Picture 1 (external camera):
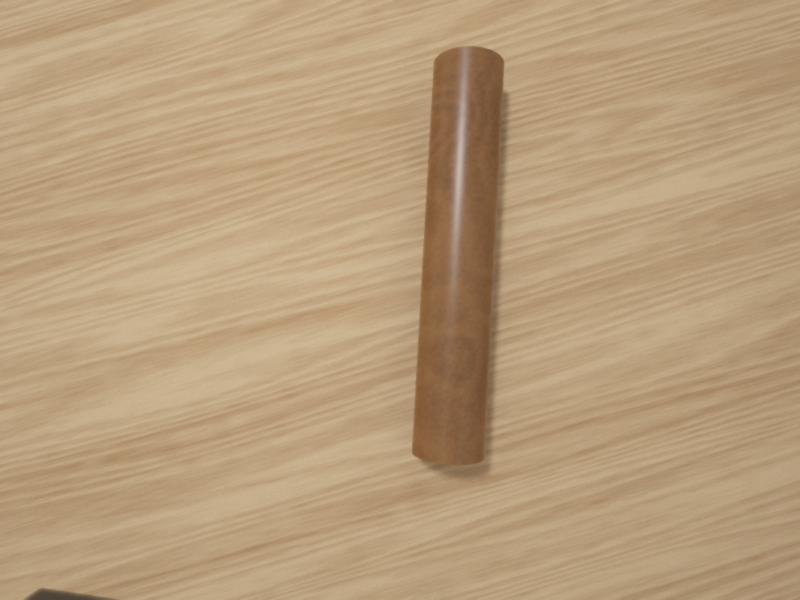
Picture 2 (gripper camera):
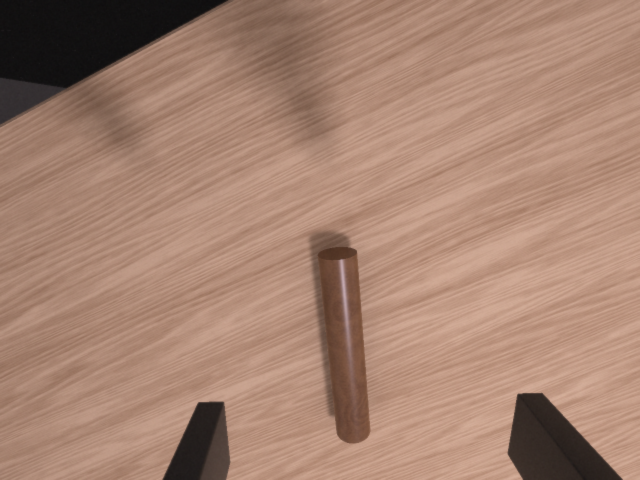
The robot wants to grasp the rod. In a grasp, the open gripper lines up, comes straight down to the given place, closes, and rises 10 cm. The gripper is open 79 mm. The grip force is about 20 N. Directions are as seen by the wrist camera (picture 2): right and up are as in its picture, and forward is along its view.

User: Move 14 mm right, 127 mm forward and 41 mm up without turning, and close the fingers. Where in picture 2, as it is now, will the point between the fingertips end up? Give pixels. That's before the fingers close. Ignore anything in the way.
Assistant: (366, 258)

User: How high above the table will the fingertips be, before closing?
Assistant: 11 mm

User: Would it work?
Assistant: Yes.

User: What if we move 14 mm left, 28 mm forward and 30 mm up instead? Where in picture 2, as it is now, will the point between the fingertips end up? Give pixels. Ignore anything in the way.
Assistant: (318, 304)

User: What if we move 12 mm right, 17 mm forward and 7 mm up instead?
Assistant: (402, 381)

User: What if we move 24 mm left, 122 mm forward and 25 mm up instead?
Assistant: (303, 285)
